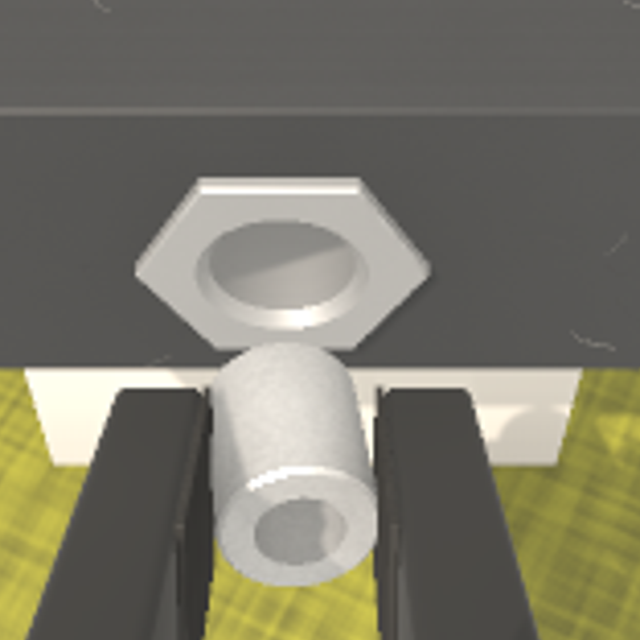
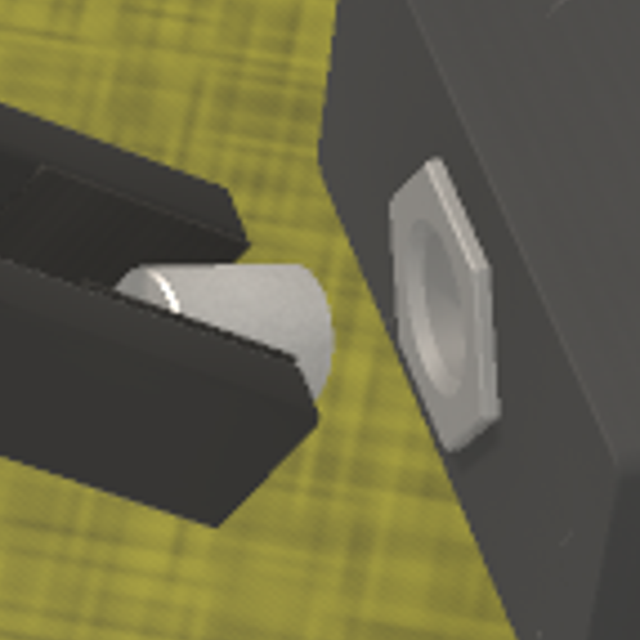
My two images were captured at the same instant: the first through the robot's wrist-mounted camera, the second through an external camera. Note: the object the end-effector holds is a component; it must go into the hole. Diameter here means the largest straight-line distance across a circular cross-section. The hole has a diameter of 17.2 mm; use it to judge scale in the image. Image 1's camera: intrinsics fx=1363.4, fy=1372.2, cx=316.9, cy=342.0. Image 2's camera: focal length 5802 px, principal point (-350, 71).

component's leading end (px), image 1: (281, 402)
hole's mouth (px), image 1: (282, 277)
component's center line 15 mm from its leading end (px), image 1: (295, 497)
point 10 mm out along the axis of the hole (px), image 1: (280, 347)
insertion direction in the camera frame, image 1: [0.00, -0.82, 0.58]
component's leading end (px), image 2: (292, 336)
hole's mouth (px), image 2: (434, 307)
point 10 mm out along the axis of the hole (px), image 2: (349, 320)
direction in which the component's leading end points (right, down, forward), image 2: [0.90, -0.01, 0.44]
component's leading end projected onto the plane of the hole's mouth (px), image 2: (434, 314)
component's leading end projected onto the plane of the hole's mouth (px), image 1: (283, 282)
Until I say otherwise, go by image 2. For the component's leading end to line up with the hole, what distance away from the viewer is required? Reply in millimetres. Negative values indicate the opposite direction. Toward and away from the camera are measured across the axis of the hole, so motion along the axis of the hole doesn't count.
-0.7
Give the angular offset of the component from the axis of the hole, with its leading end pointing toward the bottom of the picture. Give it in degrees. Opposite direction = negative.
6.0
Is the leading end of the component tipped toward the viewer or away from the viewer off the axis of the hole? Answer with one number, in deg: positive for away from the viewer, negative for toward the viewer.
17.3
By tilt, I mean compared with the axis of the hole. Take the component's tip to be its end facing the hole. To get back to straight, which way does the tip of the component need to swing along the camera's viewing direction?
Toward the camera
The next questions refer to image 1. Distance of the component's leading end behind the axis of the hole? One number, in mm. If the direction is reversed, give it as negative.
1.0
